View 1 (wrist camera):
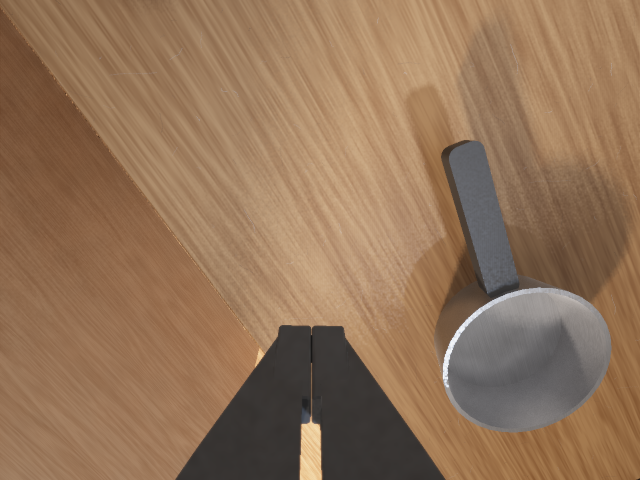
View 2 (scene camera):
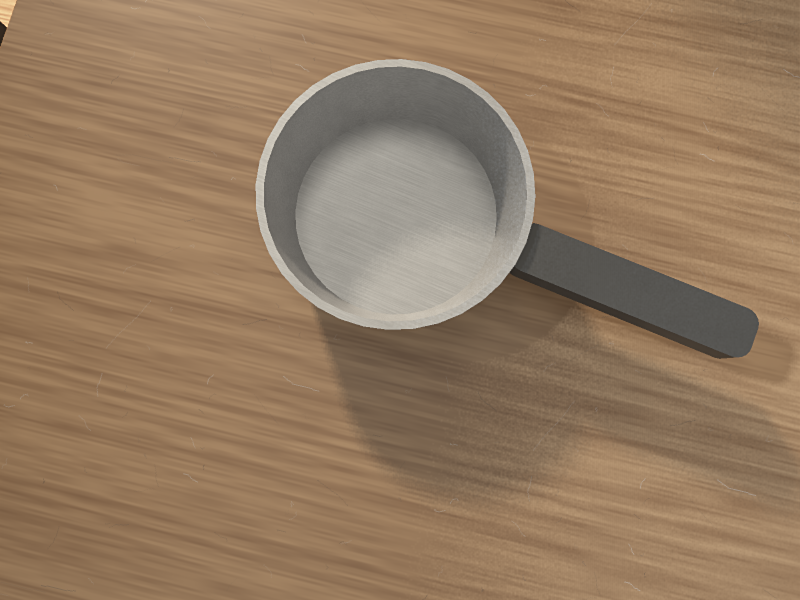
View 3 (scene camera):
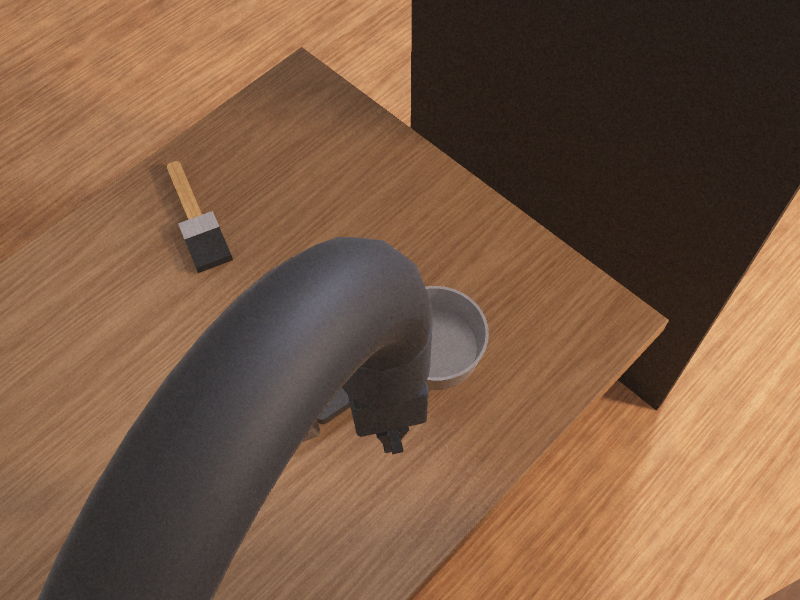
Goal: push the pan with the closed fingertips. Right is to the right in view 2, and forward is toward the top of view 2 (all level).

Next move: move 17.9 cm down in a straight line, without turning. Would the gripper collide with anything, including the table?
Yes
